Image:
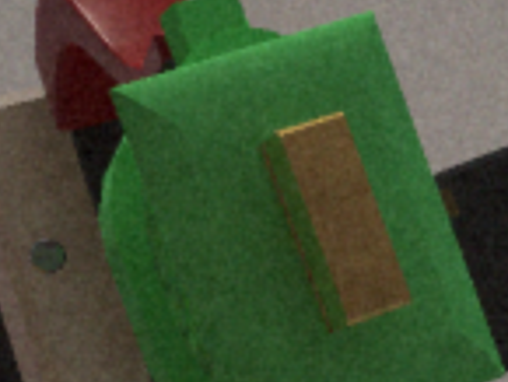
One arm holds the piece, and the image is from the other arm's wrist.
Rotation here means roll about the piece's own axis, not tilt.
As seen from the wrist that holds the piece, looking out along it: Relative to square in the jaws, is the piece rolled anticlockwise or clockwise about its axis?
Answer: clockwise
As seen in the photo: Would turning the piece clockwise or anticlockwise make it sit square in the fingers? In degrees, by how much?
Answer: clockwise, 3 degrees
